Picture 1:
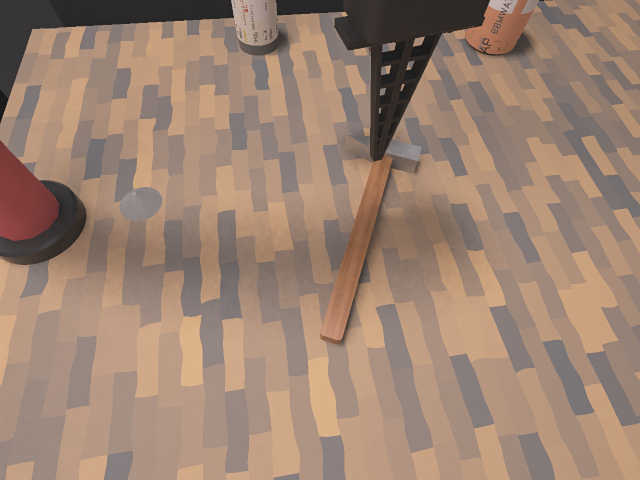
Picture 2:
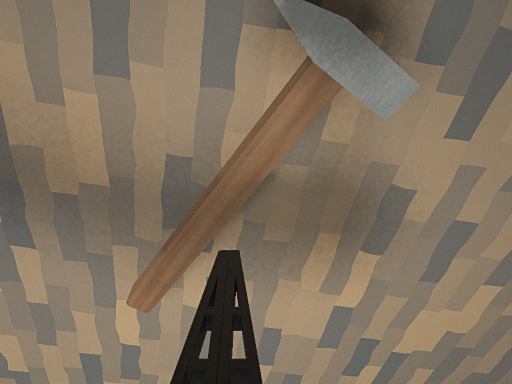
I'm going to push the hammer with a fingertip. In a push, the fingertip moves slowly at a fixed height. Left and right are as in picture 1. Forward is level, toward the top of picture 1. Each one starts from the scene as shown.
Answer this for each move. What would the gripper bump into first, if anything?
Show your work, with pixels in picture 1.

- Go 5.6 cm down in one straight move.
Path of the gripper's tip: (375, 157) to (366, 194)
Height above the table: 8.8 cm to 3.2 cm
Nothing is in the way.
Answer: Nothing

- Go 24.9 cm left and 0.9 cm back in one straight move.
Path of the gripper's tip: (375, 157) to (84, 158)
Height above the table: 8.8 cm to 8.8 cm
Nothing is in the way.
Answer: Nothing

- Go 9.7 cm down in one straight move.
Path of the gripper's tip: (375, 157) to (360, 216)
Height above the table: 8.8 cm to -0.9 cm
After 7.2 cm, a finger hits the hammer at (365, 206).
Answer: The hammer
